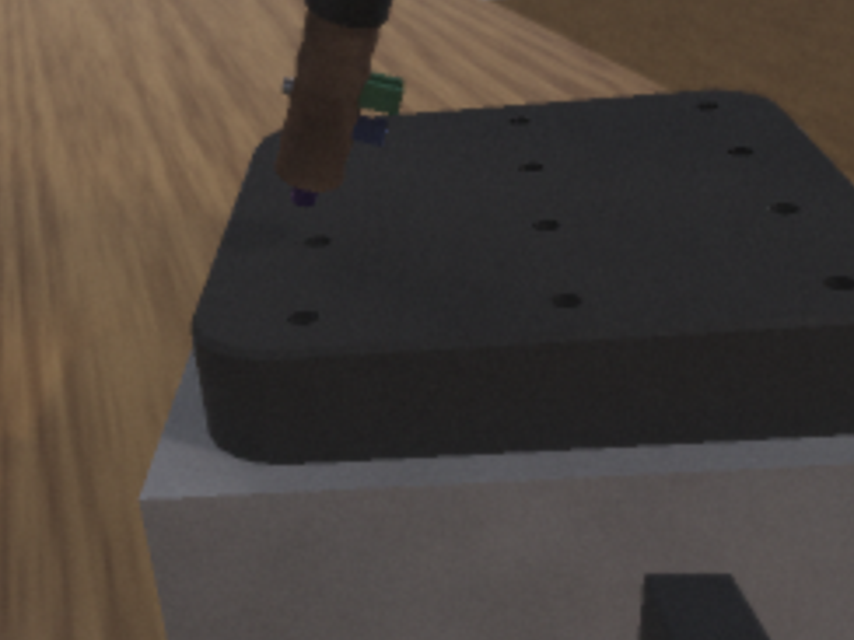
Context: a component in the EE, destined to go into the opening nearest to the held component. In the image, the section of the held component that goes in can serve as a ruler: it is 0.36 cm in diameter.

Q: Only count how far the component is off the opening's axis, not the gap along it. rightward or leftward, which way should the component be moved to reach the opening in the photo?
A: rightward

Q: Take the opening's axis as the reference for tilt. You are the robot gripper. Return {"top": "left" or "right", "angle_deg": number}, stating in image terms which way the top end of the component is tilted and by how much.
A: {"top": "right", "angle_deg": 16}

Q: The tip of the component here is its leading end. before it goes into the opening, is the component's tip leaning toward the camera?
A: no
